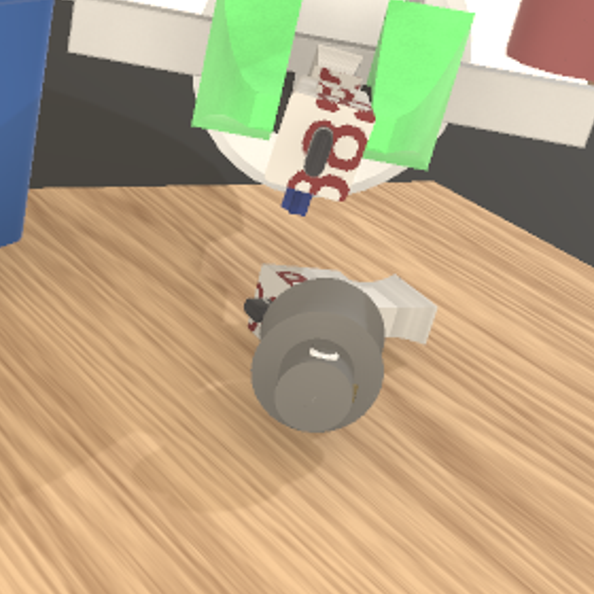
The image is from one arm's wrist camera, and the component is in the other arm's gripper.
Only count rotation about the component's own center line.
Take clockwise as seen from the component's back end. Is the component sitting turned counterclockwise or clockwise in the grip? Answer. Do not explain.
Counterclockwise

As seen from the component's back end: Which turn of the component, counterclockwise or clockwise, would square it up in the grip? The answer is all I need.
Clockwise
